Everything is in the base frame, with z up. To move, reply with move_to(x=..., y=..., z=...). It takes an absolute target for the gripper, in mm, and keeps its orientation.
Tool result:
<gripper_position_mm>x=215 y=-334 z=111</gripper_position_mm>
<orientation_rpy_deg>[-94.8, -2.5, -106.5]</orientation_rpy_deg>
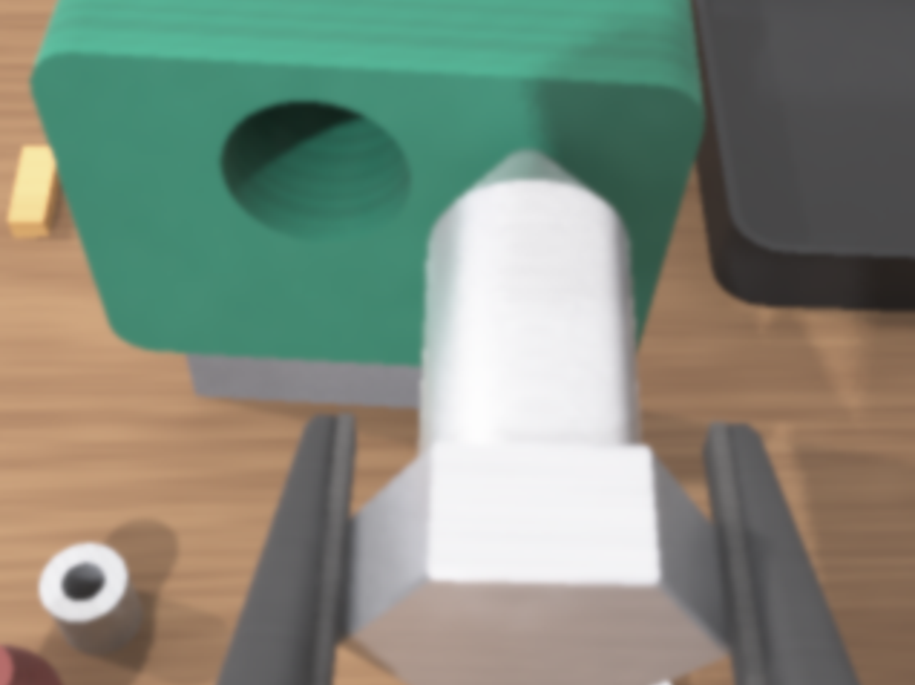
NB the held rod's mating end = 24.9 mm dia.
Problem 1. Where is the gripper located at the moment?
x=215 y=-334 z=111
